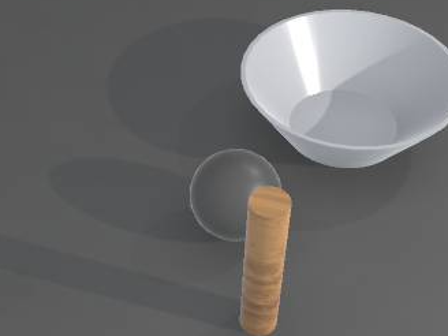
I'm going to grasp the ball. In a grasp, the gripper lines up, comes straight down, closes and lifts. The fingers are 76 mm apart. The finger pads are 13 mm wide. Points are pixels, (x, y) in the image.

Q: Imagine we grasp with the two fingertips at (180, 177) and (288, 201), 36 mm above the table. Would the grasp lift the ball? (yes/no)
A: yes
